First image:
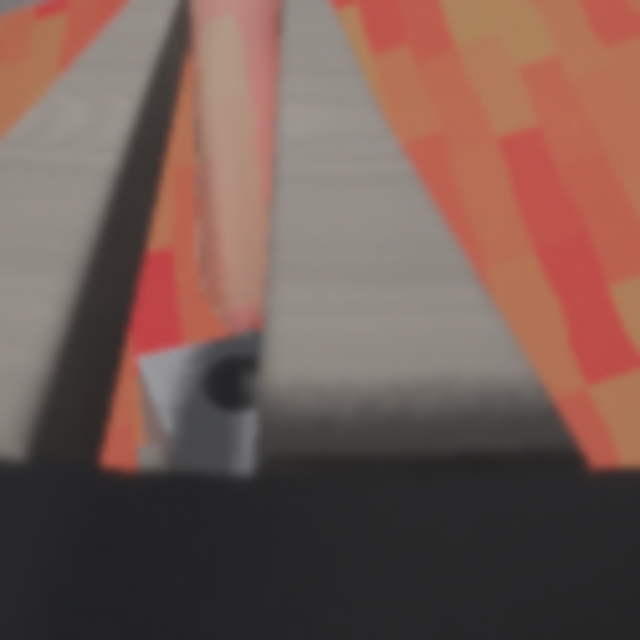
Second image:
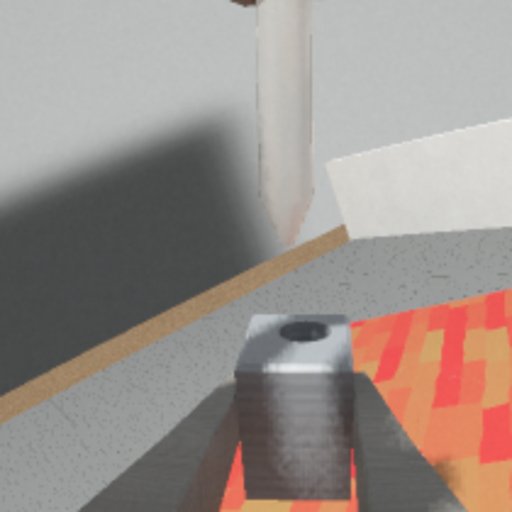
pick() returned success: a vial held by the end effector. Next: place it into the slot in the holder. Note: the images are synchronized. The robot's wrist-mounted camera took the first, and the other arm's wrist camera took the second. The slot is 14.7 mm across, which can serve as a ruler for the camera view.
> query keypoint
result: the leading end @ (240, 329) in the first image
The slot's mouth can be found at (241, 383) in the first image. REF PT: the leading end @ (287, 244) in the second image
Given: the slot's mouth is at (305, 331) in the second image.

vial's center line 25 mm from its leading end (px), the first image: (238, 222)
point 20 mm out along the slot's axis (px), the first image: (240, 313)
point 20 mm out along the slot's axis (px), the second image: (304, 261)
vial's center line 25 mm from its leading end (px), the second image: (285, 141)
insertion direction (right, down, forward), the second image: [0.01, 0.94, 0.33]
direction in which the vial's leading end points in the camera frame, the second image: [0.01, 0.94, 0.33]
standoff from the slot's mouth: 27.3 mm
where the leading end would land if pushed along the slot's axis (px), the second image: (289, 346)
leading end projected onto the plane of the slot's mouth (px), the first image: (241, 426)
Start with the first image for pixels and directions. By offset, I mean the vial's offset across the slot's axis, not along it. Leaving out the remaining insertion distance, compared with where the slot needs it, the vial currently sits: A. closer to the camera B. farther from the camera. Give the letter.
A
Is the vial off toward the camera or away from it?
toward
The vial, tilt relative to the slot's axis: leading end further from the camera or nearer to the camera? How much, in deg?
0.0 deg
